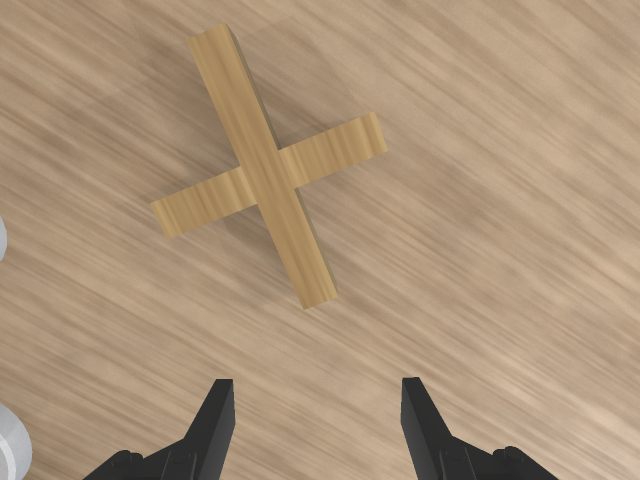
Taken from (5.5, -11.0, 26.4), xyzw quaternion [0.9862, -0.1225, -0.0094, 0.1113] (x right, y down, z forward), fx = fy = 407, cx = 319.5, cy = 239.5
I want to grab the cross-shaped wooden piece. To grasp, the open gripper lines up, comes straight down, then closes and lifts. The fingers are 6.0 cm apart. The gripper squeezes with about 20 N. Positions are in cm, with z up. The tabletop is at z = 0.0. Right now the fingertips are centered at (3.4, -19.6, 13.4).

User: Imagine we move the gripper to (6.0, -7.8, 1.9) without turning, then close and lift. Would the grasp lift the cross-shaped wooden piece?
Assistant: No.

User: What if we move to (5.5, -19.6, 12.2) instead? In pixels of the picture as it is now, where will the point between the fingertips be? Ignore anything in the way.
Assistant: (369, 370)

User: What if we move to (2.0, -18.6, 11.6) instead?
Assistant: (278, 359)

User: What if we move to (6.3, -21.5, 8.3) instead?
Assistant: (384, 357)

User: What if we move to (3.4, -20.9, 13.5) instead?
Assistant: (326, 431)
